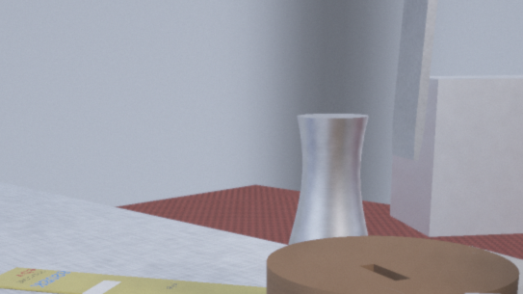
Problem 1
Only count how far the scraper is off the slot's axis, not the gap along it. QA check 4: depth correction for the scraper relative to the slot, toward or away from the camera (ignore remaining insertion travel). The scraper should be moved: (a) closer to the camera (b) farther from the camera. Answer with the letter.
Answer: a
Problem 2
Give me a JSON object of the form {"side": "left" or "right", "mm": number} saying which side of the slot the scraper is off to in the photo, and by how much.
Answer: {"side": "right", "mm": 3.7}
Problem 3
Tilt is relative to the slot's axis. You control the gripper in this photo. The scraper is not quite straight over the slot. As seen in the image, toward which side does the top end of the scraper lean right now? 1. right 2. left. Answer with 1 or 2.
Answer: 1
